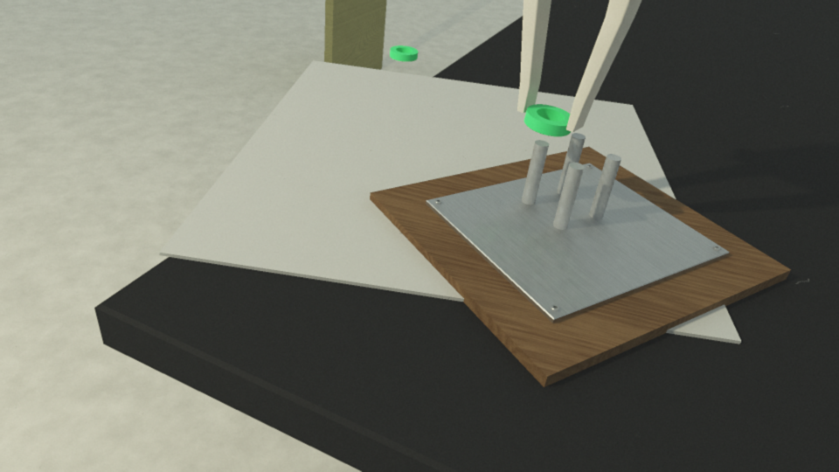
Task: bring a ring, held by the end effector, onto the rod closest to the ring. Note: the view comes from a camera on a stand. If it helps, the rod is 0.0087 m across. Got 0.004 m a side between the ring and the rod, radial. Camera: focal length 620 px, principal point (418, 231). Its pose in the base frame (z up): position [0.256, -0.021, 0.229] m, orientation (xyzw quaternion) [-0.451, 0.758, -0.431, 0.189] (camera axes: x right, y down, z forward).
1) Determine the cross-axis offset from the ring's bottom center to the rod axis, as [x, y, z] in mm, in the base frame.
[0.4, 0.6, 0.0]

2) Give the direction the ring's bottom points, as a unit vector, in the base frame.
[0.05, 0.03, -1.00]

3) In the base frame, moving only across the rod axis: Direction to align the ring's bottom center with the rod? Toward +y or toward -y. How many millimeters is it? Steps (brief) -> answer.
Move to the right ≈ -0.7 mm, along [-0.73, -0.69, 0.00]
Move further from the camera ≈ -0.2 mm, along [0.69, -0.73, 0.00]
y: -0.7 × -0.69 + -0.2 × -0.73 = 0.6 mm
Final answer: +y, 0.6 mm

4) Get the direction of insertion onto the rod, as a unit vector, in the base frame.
[0.00, 0.00, -1.00]

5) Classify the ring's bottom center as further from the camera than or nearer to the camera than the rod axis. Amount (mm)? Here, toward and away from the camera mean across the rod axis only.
further, 0.2 mm

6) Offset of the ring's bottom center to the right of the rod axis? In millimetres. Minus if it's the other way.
0.7

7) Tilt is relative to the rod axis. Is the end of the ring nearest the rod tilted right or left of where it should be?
left
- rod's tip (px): (541, 143)
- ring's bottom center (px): (547, 125)
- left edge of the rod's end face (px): (534, 141)
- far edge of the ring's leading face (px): (549, 116)
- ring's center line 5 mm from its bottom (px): (549, 117)
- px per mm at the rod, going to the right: 1.7
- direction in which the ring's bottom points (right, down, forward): [-0.16, 0.81, 0.57]
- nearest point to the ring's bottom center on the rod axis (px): (546, 125)
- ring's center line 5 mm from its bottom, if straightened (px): (549, 117)
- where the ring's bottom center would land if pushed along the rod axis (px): (543, 143)
